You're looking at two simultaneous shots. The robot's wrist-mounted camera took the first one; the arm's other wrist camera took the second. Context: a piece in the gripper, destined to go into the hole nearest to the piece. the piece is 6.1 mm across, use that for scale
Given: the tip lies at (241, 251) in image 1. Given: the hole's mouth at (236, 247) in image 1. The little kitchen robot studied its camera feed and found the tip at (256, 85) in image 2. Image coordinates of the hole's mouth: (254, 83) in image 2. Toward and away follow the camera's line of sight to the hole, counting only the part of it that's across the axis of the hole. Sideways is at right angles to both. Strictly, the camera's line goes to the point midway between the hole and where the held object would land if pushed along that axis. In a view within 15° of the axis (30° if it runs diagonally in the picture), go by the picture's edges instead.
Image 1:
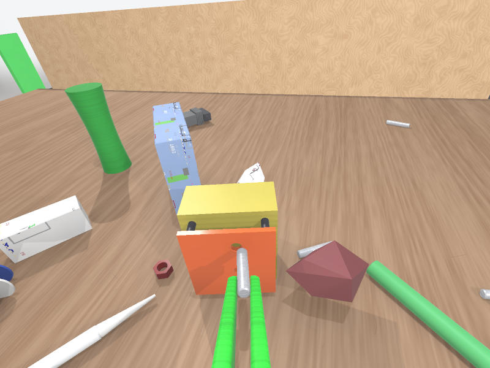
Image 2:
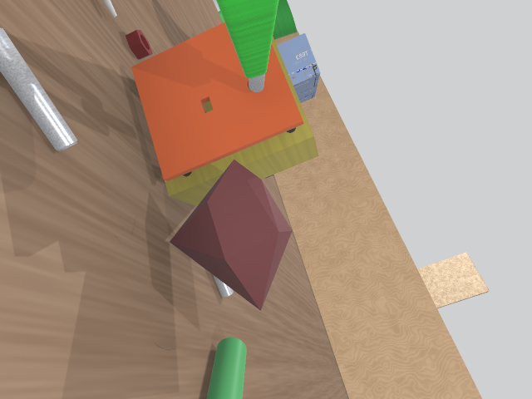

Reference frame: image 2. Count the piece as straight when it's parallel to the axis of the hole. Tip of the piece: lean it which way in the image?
Right
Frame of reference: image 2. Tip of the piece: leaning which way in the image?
Left
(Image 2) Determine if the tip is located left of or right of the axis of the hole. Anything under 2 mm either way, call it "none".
none
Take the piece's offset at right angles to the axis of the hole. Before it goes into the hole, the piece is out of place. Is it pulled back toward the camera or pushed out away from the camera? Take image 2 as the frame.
Pulled back
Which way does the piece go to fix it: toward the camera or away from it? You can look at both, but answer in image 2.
Away from the camera, 3.5 mm.
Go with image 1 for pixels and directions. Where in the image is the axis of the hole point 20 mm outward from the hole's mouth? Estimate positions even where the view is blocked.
(234, 277)
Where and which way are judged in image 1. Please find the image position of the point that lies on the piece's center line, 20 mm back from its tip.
(243, 276)
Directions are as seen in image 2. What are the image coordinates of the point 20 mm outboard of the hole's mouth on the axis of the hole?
(241, 56)
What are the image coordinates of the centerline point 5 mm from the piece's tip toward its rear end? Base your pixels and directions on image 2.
(256, 79)
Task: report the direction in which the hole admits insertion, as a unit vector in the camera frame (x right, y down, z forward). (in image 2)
[0.21, 0.17, 0.96]
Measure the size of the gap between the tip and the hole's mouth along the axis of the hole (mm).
3.6
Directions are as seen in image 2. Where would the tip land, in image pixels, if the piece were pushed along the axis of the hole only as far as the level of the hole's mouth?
(258, 90)
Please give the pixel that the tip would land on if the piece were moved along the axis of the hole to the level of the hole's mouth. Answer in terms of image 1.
(241, 246)
